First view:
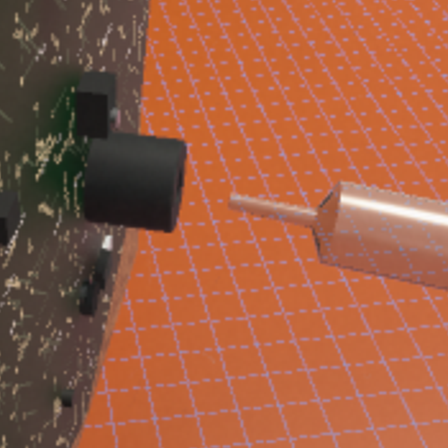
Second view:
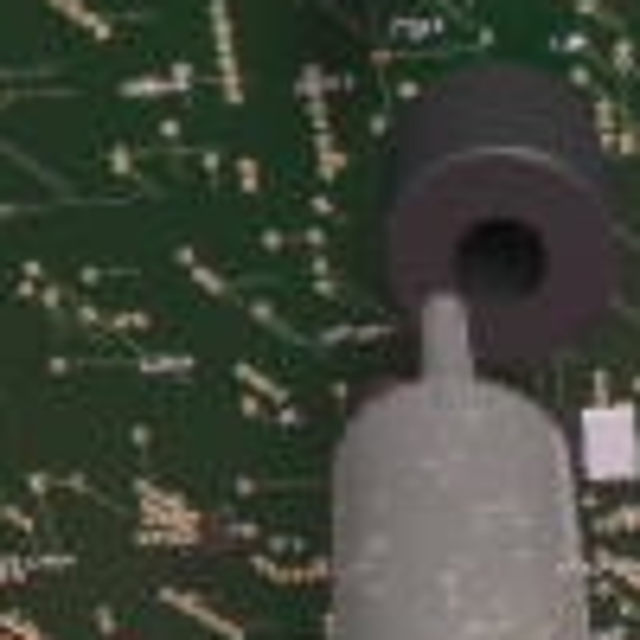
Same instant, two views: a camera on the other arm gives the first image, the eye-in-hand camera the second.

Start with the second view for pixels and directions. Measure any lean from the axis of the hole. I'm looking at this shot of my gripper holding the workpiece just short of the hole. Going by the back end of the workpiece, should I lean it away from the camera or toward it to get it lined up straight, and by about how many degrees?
Toward the camera, 6°
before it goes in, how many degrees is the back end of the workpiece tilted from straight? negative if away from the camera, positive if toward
-6°
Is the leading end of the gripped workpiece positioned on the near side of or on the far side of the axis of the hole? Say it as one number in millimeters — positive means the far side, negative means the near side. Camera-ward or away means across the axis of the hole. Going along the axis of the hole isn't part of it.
-1
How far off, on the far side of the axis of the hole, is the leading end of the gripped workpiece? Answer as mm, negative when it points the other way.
-1
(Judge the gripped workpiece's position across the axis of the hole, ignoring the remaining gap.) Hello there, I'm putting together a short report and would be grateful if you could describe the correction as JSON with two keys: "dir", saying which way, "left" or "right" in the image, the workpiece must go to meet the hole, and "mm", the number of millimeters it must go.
{"dir": "right", "mm": 4}
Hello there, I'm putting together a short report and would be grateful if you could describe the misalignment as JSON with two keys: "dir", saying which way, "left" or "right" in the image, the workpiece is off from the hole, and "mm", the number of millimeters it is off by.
{"dir": "left", "mm": 4}
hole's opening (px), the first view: (179,186)
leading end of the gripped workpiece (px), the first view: (229,201)
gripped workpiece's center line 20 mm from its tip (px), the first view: (337,223)
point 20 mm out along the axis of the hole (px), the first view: (285,200)
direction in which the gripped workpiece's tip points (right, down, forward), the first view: [-0.97, -0.21, 0.09]
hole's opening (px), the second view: (500,261)
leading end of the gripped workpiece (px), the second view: (443,312)
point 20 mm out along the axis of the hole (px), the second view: (508,395)
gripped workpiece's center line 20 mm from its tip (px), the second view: (453,488)
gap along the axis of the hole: 10 mm
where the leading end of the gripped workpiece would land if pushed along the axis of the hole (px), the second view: (443,249)
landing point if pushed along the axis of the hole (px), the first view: (175,194)
